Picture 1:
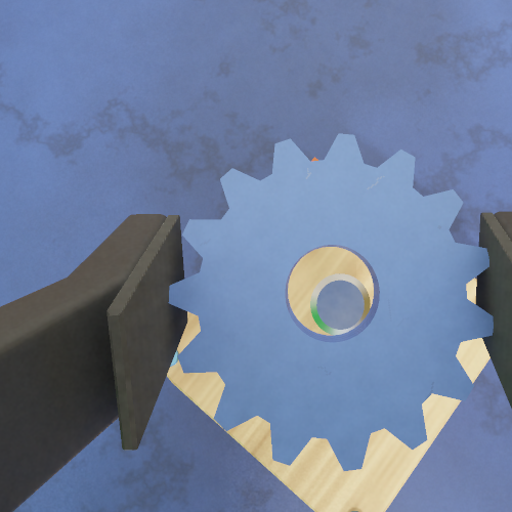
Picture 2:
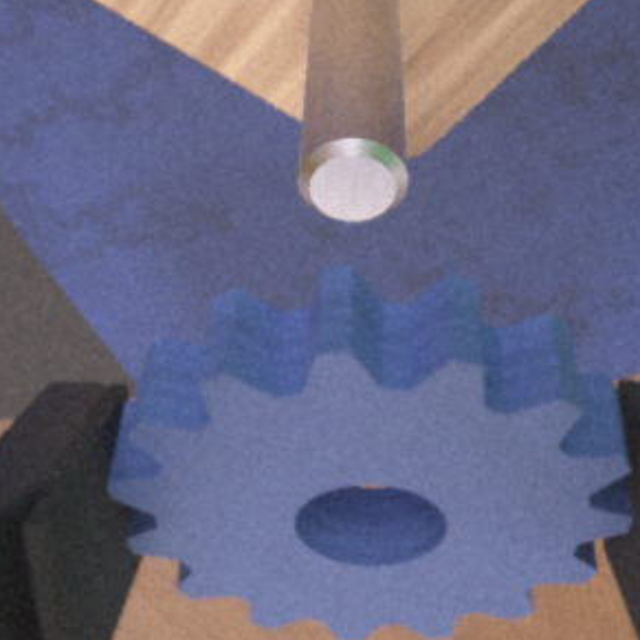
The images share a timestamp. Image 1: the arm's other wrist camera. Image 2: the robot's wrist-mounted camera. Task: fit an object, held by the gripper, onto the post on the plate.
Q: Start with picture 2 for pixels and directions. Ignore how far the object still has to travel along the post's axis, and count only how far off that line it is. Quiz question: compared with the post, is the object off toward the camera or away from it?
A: Away from it
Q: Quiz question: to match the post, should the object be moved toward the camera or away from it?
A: Toward it
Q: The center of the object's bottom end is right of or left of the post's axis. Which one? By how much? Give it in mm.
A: right, 2.2 mm
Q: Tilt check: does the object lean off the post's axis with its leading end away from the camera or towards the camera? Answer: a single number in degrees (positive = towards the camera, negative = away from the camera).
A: -2.5
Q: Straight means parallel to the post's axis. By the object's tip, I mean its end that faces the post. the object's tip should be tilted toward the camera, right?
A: yes
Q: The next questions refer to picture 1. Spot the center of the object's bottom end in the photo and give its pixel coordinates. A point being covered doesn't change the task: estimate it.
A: (330, 290)
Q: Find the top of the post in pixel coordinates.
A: (340, 304)
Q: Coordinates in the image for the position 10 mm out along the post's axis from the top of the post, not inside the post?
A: (341, 305)
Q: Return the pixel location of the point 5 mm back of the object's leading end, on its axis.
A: (331, 291)
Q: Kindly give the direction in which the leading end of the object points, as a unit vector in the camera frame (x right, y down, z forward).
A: [-0.01, 0.22, 0.98]
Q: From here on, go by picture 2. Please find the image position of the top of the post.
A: (352, 189)
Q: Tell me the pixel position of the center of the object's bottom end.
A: (372, 446)
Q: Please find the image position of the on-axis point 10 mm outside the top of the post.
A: (352, 246)
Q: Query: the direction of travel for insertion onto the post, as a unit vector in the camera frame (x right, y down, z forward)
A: [0.00, -0.70, 0.71]
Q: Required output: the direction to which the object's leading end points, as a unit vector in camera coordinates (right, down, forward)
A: [0.03, -0.67, 0.74]
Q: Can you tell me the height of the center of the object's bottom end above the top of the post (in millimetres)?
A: 36.0 mm
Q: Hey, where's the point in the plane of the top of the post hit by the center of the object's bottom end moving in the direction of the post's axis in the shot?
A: (371, 206)
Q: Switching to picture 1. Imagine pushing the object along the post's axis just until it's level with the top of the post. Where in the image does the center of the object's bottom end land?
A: (330, 291)
